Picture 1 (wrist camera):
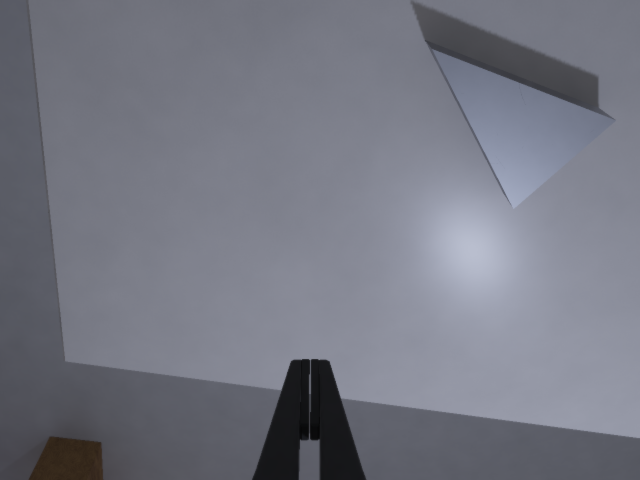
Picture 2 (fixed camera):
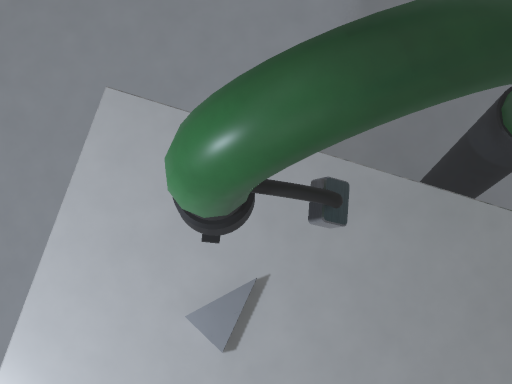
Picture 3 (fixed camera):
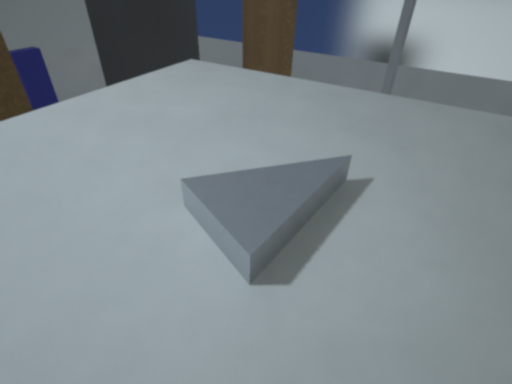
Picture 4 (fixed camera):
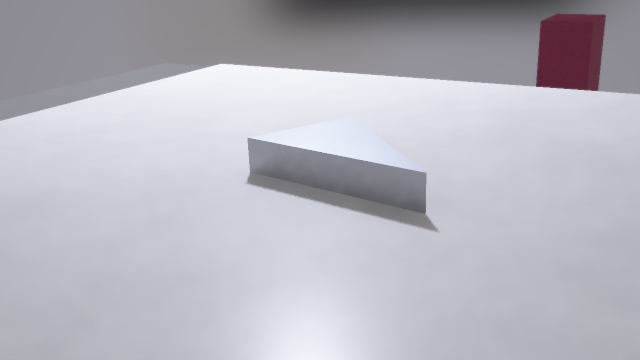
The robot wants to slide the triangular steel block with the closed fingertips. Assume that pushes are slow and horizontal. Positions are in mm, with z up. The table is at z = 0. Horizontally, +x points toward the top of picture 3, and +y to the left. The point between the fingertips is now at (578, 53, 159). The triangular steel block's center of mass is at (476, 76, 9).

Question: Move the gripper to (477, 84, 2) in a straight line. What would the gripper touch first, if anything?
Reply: The triangular steel block
